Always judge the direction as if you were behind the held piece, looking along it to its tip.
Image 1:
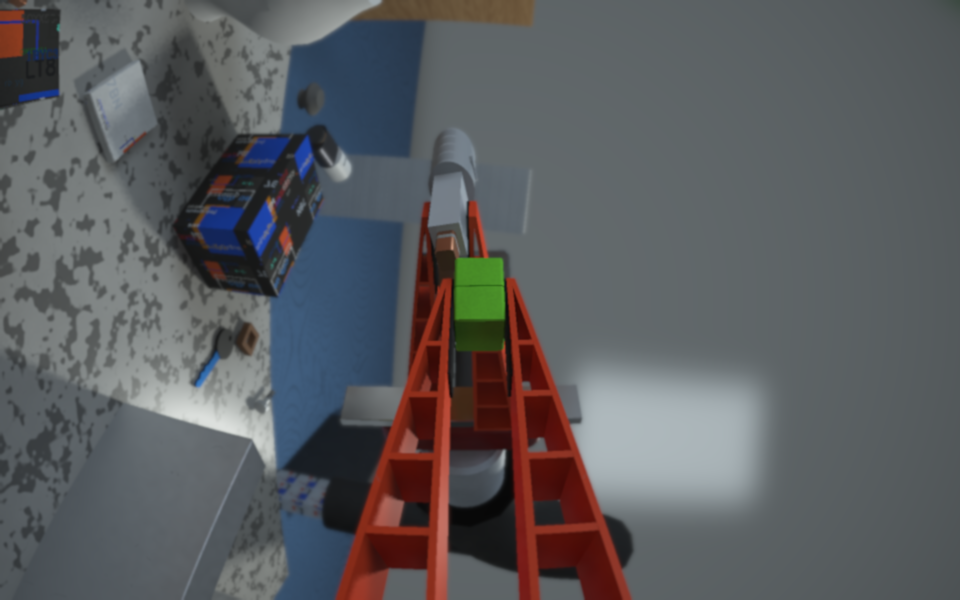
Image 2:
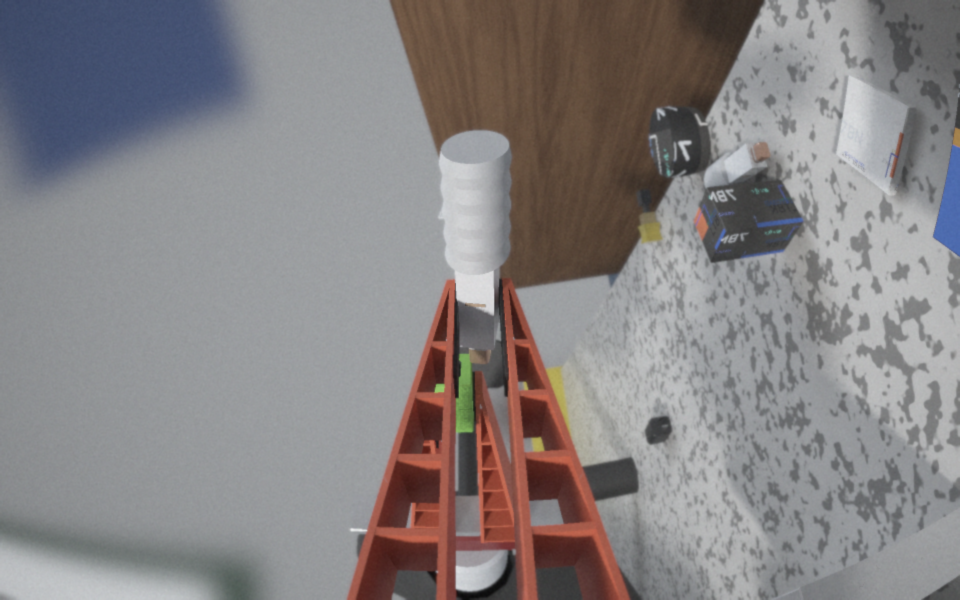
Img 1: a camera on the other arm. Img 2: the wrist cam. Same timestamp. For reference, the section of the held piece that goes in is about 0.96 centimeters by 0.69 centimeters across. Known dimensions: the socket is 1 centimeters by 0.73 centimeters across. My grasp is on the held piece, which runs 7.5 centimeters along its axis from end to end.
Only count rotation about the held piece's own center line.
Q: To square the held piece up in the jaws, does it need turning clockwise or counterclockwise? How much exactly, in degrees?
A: Counterclockwise, 9°
